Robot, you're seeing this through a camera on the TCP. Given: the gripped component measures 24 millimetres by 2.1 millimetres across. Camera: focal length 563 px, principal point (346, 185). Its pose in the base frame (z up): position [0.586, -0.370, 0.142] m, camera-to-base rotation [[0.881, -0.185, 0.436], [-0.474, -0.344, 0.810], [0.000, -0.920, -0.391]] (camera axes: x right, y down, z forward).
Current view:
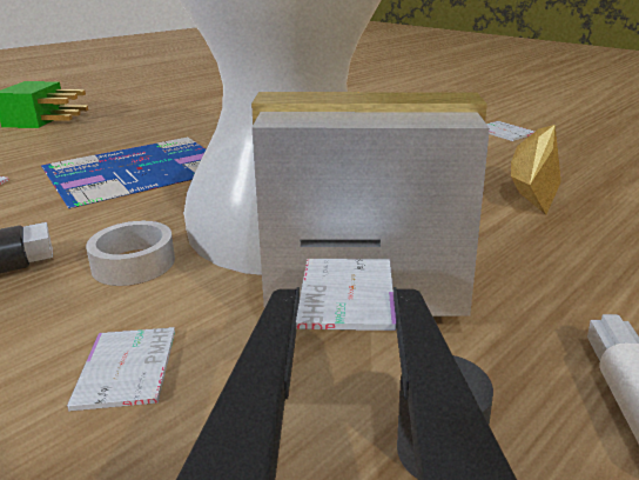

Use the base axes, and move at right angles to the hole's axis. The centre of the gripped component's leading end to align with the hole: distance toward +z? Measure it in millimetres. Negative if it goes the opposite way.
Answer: 2.0
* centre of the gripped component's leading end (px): (348, 261)
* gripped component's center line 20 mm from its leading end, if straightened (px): (347, 301)
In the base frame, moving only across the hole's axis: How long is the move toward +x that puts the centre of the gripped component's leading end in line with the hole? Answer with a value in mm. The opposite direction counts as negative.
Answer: -2.2
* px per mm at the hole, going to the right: 3.3
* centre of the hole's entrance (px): (340, 243)
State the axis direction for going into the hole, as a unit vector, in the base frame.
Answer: [0.48, 0.88, 0.00]
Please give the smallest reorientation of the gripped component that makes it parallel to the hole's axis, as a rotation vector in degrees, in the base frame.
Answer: [2, -1, 1]
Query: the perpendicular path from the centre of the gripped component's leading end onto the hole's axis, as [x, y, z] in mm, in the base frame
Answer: [-2.2, 1.2, 2.0]
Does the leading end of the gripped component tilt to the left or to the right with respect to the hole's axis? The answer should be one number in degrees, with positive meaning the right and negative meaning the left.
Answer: 0.7
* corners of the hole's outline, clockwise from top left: (299, 239), (380, 239), (380, 247), (300, 246)
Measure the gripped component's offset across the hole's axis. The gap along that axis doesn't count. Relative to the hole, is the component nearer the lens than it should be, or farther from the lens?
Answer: Farther
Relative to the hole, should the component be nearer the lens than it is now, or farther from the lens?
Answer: Nearer
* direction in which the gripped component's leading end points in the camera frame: [0.02, -0.36, 0.93]
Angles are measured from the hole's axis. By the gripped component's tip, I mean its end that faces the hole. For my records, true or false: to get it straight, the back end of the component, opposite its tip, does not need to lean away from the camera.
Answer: False
